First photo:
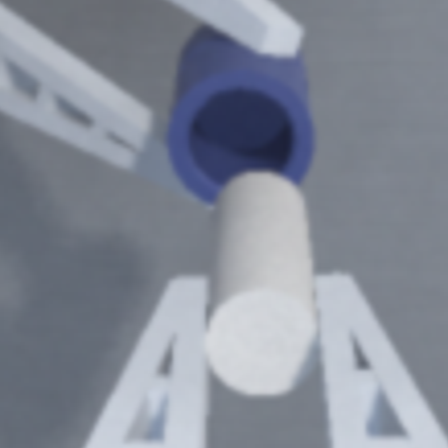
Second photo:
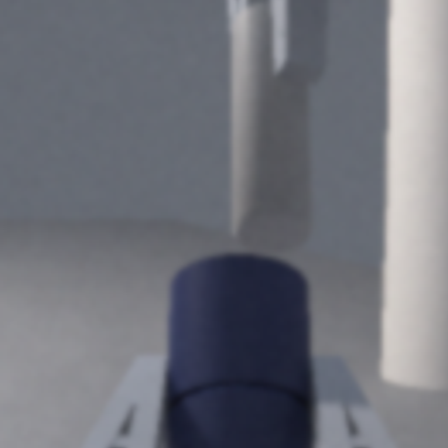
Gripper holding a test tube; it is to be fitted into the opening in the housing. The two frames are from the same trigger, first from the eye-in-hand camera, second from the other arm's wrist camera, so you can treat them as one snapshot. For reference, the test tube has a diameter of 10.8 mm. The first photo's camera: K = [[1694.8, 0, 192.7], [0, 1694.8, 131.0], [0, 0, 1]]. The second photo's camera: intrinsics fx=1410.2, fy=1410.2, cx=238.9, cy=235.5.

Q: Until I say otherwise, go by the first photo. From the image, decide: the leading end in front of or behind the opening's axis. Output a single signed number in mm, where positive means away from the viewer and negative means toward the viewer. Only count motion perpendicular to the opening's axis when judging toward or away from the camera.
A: 5
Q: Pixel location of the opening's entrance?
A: [240, 141]
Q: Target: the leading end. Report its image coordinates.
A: [259, 214]
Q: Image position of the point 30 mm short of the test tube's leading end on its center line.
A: [261, 317]
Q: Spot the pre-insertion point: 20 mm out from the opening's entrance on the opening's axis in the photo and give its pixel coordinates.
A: [240, 196]
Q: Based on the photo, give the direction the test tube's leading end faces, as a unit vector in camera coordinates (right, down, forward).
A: [0.03, -0.29, 0.96]
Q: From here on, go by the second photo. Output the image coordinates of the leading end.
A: [272, 234]
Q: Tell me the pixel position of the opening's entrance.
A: [239, 290]
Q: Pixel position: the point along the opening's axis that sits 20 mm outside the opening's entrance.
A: [239, 161]
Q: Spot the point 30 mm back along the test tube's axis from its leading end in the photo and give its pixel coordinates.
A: [270, 59]
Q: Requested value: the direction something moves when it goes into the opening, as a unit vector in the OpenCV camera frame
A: [0.00, 0.84, -0.54]
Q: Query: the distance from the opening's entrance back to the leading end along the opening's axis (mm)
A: 11 mm
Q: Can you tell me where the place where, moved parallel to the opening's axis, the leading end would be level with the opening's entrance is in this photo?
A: [273, 304]
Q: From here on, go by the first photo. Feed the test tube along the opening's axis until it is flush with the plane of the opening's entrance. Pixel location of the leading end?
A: [258, 183]
